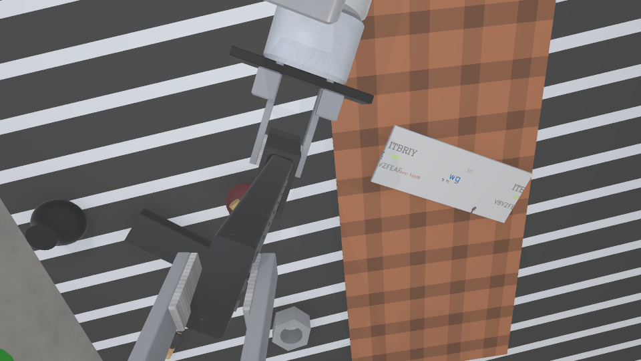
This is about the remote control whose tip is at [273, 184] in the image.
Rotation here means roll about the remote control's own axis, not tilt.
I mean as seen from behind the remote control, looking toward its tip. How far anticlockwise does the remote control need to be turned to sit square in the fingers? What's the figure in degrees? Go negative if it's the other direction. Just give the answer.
22

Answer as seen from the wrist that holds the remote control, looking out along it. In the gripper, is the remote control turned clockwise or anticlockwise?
clockwise

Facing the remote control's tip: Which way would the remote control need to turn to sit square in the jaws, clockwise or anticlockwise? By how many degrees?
clockwise, 22°

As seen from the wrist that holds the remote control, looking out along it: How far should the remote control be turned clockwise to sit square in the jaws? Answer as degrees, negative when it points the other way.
-22
